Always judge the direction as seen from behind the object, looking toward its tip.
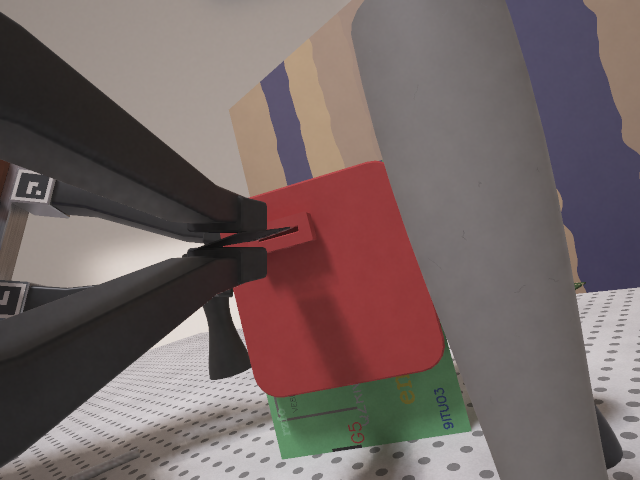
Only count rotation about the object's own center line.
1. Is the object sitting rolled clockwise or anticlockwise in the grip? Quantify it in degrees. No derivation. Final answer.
anticlockwise, 18°

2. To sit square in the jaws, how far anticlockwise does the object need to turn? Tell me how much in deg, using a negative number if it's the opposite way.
-18
